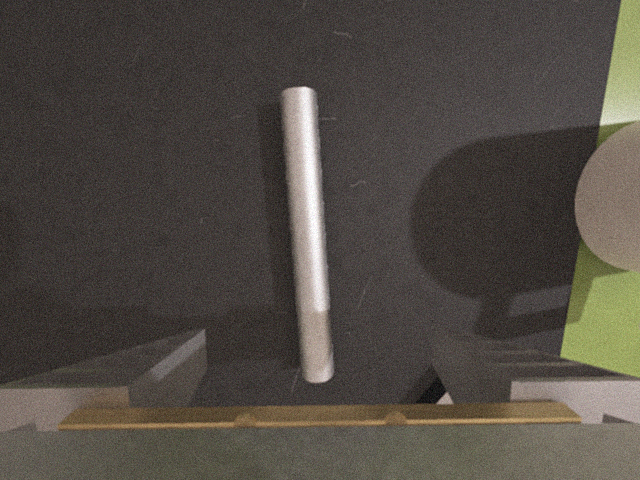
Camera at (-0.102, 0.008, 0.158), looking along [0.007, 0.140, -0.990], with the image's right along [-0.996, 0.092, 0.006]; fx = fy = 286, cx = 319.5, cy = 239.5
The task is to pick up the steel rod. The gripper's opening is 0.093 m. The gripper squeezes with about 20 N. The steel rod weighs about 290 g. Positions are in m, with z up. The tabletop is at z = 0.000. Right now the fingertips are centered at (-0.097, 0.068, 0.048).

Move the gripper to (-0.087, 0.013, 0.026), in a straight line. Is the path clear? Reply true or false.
true

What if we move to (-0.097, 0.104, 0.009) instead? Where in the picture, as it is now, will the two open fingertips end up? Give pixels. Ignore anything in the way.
(242, 372) and (408, 370)

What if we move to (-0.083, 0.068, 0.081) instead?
(116, 409) and (430, 405)

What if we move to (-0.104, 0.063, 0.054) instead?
(218, 344) and (459, 341)

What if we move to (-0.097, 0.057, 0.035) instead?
(213, 312) and (421, 309)
